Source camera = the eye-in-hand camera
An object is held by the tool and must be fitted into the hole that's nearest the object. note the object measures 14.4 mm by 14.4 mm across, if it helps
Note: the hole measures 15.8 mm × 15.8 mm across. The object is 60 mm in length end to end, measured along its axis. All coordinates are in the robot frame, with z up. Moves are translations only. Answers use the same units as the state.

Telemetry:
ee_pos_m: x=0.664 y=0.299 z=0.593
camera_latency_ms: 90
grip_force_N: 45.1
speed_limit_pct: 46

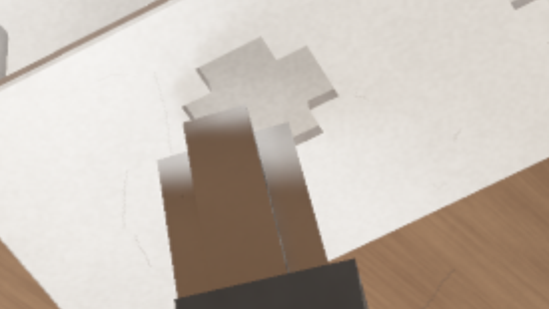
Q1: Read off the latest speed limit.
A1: 46%
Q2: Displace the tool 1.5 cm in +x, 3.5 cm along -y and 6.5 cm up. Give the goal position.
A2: x=0.679 y=0.264 z=0.658
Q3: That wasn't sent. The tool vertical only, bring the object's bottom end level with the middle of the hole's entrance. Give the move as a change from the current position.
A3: x=0.000 y=0.000 z=-0.009
